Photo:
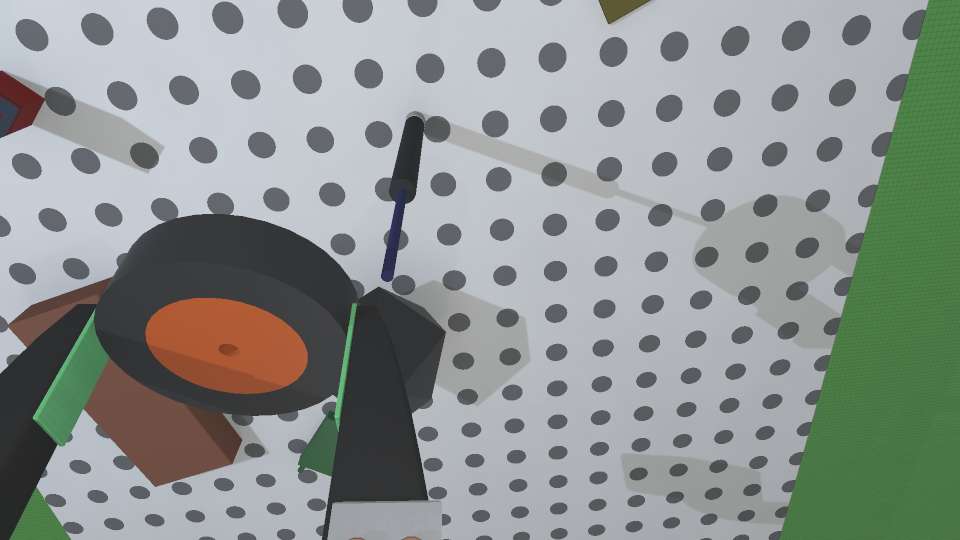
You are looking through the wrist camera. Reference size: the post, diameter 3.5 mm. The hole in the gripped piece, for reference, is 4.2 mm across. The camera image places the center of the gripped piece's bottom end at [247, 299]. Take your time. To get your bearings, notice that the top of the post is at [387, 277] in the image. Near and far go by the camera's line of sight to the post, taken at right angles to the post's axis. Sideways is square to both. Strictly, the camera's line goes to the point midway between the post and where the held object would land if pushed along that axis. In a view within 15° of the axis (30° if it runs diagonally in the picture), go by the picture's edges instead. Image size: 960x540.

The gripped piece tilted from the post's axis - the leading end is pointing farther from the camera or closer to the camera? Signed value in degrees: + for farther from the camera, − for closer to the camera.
-14.3

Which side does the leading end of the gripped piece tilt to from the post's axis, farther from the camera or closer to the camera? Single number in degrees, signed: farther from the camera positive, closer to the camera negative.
-14.3

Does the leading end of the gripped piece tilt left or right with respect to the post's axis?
left

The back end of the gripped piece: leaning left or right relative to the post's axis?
right

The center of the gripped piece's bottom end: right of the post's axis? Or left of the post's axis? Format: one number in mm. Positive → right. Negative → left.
-29.9

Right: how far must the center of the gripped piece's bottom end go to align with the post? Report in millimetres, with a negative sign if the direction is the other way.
29.9

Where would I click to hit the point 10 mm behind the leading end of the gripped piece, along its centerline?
[235, 333]

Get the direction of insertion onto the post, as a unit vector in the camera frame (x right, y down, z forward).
[-0.05, -0.48, 0.87]

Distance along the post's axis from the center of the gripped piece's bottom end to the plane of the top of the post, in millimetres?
26.5 mm

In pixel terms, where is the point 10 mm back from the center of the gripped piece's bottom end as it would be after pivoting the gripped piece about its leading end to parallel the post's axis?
[232, 324]

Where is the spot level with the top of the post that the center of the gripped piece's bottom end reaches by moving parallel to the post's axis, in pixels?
[277, 246]
